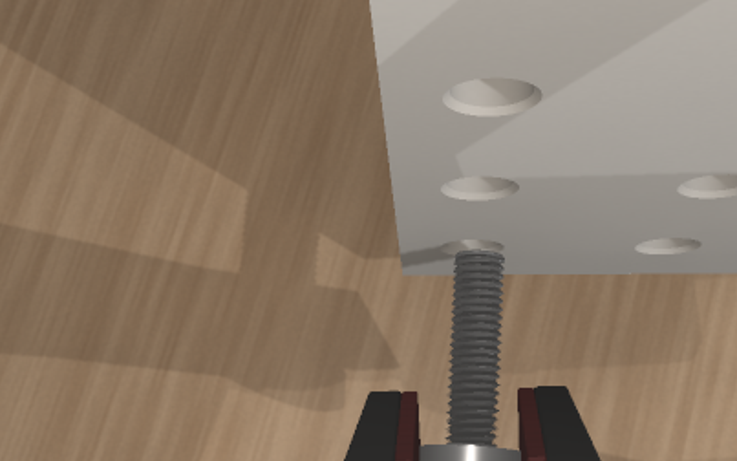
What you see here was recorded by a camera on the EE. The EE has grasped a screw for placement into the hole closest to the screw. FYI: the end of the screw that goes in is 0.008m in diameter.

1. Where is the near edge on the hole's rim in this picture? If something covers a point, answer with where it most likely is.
[471, 241]
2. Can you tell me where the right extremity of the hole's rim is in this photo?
[499, 247]
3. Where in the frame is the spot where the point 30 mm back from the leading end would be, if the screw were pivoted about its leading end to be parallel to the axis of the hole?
[483, 452]
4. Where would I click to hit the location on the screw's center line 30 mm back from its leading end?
[470, 452]
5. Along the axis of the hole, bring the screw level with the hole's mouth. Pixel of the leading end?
[479, 246]
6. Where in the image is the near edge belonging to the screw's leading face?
[479, 249]
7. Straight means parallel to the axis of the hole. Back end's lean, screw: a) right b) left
b
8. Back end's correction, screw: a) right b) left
a
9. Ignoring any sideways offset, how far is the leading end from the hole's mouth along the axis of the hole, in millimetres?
2 mm
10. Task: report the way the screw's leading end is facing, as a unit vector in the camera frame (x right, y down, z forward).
[0.06, -0.96, 0.26]
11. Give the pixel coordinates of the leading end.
[479, 255]
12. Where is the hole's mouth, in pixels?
[471, 248]
